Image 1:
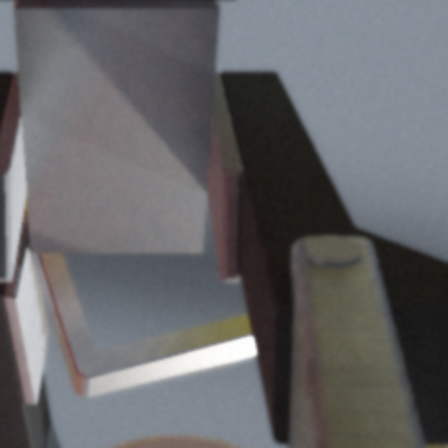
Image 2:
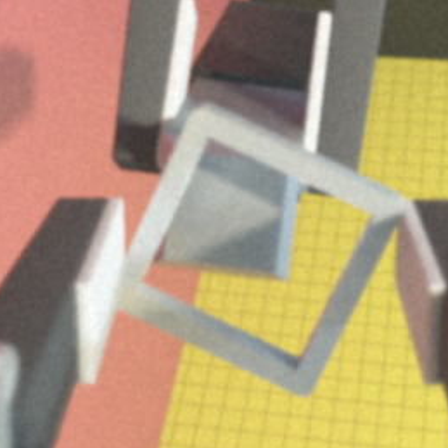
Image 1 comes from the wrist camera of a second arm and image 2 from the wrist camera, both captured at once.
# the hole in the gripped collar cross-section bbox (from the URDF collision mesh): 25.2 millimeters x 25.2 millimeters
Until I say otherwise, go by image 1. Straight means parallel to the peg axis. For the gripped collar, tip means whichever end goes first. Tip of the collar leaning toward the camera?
No
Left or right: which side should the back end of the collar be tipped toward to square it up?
Right
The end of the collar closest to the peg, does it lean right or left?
It leans right.
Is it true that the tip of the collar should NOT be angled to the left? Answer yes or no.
no
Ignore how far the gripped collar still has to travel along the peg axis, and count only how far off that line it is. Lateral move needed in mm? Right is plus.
-5.5 mm
